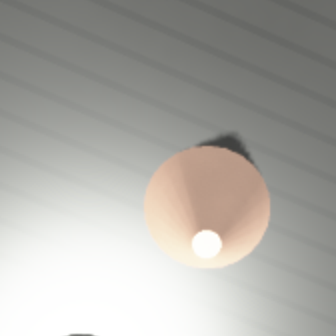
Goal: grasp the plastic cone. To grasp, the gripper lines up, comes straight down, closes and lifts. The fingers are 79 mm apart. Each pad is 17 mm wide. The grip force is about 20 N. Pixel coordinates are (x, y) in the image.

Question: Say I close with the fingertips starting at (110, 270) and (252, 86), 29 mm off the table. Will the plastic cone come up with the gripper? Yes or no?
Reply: No
